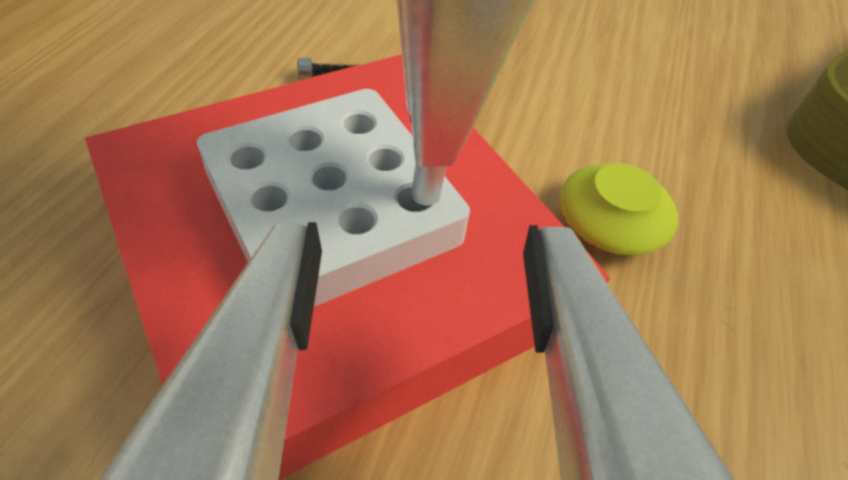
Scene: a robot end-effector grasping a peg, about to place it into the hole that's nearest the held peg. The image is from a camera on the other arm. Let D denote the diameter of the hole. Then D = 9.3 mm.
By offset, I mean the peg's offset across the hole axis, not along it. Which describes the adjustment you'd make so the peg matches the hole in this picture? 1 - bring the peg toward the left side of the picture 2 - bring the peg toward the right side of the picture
1
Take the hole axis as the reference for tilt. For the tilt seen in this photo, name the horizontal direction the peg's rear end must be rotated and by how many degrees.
Left, 3°
